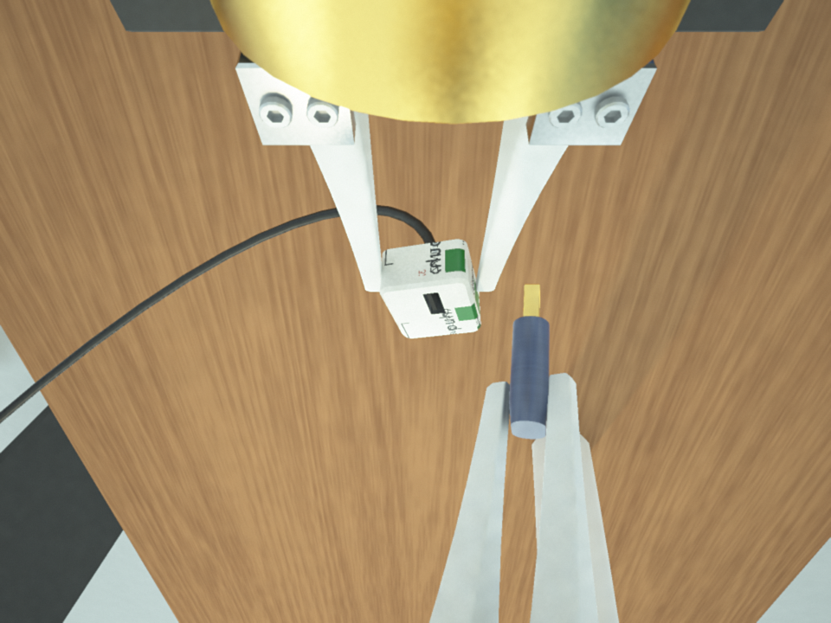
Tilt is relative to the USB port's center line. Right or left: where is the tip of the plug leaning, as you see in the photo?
right
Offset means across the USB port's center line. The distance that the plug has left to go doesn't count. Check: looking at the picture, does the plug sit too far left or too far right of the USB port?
Too far right
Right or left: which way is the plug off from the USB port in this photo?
It's off to the right.
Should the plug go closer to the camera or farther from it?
Farther
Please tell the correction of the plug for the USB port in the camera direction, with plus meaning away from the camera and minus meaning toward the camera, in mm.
+3.2 mm
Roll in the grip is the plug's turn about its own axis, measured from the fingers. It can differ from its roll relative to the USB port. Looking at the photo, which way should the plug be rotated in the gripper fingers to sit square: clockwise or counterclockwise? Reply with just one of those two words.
counterclockwise
